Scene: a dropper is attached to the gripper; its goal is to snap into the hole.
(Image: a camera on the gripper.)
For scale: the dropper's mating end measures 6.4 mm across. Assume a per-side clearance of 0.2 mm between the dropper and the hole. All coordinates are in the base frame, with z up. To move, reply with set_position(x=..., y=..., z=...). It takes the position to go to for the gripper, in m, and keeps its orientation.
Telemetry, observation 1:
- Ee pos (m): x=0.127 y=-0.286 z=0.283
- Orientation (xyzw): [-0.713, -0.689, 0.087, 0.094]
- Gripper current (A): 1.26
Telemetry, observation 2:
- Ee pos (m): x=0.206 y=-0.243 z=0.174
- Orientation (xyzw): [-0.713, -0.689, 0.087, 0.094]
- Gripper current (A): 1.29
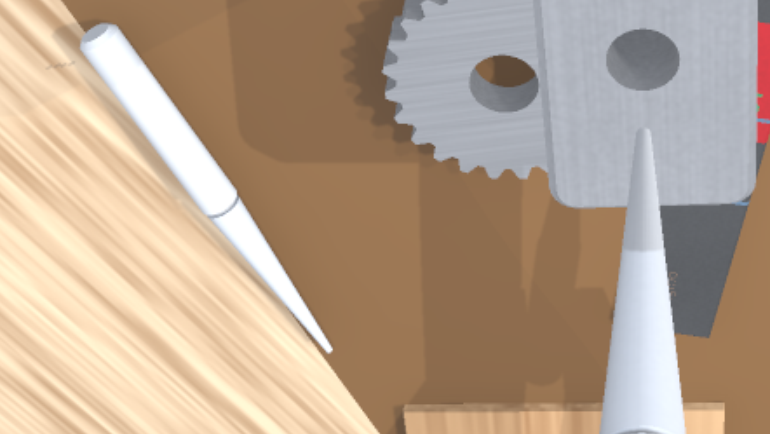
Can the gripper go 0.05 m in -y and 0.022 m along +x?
set_position(x=0.228, y=-0.293, z=0.174)
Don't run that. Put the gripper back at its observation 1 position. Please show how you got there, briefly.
Now at x=0.206 y=-0.243 z=0.174
Move by x=-0.079 y=-0.043 z=0.109
x: 0.206 - 0.079 = 0.127
y: -0.243 - 0.043 = -0.286
z: 0.174 + 0.109 = 0.283
Answer: set_position(x=0.127, y=-0.286, z=0.283)
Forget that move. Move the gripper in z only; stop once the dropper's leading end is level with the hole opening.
set_position(x=0.206, y=-0.243, z=0.163)
